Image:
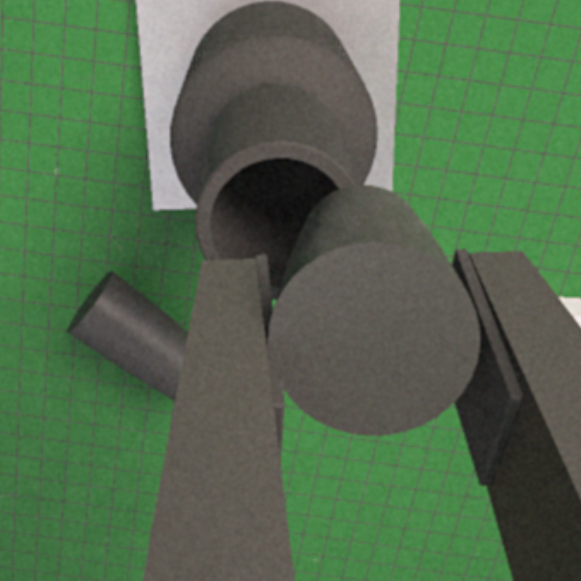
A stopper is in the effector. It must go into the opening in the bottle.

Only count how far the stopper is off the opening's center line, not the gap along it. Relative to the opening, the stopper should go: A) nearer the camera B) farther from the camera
A
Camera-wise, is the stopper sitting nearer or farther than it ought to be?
farther
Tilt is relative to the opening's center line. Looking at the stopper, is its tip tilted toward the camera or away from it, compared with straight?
away
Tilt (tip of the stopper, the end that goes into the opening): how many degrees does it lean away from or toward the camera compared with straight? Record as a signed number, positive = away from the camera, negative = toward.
8°
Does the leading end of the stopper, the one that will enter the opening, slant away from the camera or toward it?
away
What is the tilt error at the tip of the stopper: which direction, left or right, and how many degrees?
Right, 4°
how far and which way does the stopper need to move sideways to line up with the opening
12 mm left
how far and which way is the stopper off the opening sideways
12 mm right
